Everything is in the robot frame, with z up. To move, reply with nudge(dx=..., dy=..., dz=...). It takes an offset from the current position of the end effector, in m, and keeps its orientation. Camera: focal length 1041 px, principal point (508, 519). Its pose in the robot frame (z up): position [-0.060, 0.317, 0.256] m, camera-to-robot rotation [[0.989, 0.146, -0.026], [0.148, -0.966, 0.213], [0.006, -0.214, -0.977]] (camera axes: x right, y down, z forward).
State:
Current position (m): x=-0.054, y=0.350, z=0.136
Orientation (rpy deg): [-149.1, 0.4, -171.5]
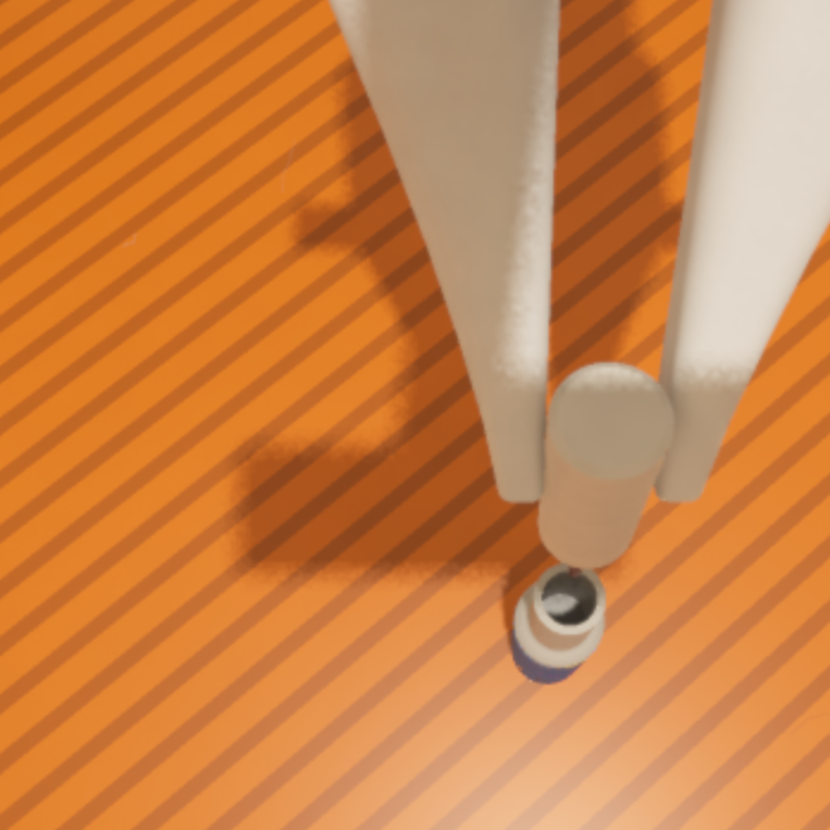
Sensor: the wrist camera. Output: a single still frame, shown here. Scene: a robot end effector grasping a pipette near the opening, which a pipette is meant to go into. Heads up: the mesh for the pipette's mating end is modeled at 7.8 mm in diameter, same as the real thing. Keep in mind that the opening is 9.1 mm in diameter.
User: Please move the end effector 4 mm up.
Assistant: nudge(dx=0.000, dy=0.000, dz=0.004)
